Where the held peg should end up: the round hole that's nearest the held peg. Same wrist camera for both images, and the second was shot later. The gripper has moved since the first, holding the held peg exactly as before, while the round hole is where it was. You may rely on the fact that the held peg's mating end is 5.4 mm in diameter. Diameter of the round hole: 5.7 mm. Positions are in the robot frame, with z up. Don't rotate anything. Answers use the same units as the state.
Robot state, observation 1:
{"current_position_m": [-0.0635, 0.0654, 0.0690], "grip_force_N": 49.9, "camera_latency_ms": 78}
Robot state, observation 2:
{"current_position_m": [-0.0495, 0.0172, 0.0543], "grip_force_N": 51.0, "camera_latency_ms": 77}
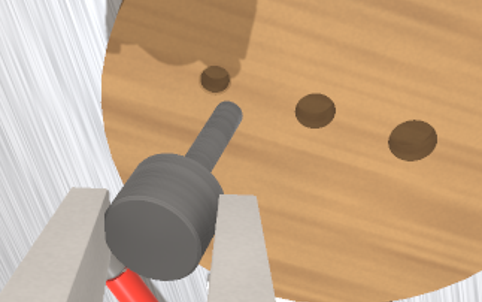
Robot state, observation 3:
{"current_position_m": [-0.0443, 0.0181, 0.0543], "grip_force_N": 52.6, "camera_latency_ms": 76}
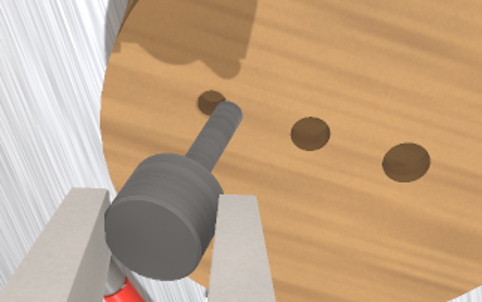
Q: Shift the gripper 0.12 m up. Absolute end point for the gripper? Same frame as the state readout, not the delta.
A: [-0.0443, 0.0181, 0.1743]

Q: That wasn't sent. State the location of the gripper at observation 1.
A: [-0.0635, 0.0654, 0.0690]
